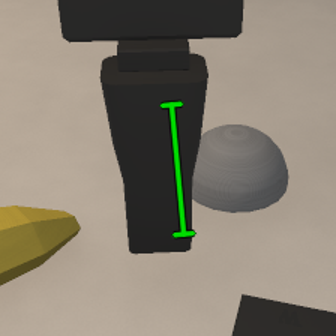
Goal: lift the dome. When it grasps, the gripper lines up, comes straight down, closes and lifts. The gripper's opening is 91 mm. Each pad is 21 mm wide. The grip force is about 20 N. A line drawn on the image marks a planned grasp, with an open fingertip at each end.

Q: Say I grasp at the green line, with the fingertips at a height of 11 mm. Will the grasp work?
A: No.
